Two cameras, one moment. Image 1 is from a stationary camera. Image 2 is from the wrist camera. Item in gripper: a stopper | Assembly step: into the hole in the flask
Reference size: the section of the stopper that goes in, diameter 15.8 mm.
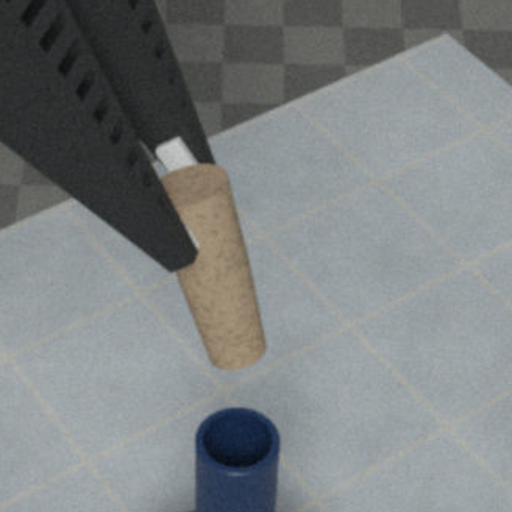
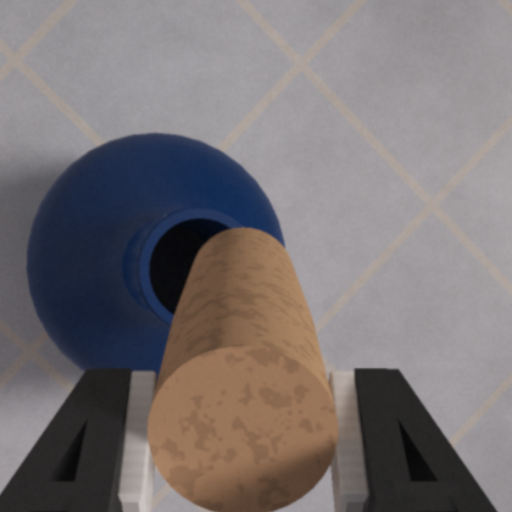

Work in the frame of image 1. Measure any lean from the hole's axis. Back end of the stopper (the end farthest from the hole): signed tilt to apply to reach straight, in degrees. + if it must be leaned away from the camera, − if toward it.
-13°
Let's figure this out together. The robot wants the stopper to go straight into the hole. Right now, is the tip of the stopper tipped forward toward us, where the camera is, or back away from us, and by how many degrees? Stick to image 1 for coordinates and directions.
Forward toward us, 13 degrees.
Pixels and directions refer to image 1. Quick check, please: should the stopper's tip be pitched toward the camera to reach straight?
No
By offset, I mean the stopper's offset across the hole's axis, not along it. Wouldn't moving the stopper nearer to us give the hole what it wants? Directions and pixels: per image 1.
No
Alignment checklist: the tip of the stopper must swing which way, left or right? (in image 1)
left
